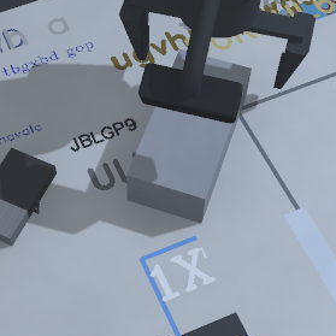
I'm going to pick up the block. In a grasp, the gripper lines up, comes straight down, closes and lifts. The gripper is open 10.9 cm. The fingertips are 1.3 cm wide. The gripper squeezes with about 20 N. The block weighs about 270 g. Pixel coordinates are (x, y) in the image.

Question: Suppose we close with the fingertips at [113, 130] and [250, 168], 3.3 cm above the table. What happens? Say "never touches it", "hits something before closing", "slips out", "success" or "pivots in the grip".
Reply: success
